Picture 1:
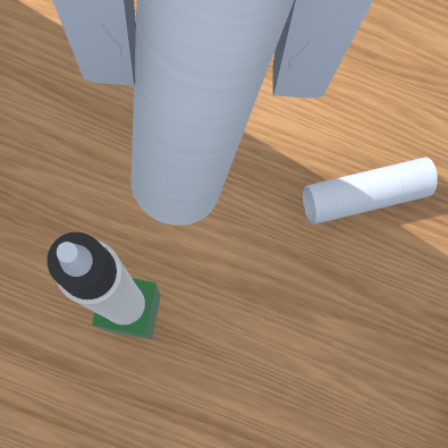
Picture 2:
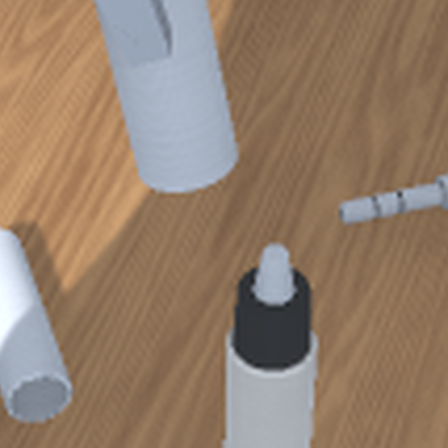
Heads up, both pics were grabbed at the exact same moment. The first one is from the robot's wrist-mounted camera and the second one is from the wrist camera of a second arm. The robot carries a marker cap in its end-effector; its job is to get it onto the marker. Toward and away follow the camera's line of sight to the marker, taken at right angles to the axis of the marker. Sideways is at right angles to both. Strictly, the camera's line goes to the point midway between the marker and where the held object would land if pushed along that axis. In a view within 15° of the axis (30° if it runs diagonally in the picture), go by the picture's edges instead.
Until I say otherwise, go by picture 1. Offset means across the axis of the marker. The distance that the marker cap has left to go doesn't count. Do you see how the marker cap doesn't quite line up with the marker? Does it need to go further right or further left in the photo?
It needs to go further left.
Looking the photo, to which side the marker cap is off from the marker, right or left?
Right
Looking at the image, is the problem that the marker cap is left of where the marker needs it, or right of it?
It's right of it.
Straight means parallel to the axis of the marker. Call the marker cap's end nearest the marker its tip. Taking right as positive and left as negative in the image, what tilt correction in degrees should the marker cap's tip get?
10°
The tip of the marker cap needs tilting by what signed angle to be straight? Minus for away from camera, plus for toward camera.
-6°
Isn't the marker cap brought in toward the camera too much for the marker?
No
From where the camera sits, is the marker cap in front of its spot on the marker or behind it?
behind
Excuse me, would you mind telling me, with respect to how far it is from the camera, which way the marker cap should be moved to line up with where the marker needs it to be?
Nearer the camera
